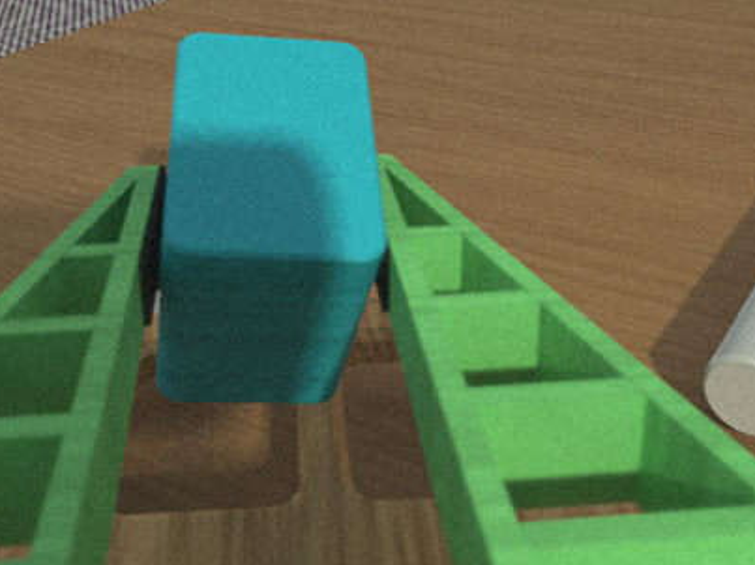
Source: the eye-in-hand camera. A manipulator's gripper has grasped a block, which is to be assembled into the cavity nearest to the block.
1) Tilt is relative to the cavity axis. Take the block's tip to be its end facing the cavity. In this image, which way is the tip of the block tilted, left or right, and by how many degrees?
Left, 6 degrees

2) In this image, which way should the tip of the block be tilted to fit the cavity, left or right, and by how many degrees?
Right, 6 degrees

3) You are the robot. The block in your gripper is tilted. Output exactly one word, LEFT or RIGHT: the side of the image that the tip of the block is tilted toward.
LEFT

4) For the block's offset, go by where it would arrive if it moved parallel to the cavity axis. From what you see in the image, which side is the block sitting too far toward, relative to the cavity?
The right

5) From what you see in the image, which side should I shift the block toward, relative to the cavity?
The left

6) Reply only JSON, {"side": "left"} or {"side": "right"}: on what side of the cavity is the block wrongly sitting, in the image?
{"side": "right"}

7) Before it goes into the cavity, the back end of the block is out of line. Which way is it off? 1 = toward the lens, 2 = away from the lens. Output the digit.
1

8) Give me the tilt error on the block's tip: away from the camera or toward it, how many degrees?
Away from the camera, 28°

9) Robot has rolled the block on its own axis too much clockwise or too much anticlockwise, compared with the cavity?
anticlockwise

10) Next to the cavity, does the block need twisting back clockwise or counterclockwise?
clockwise

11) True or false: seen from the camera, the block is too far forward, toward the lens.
False
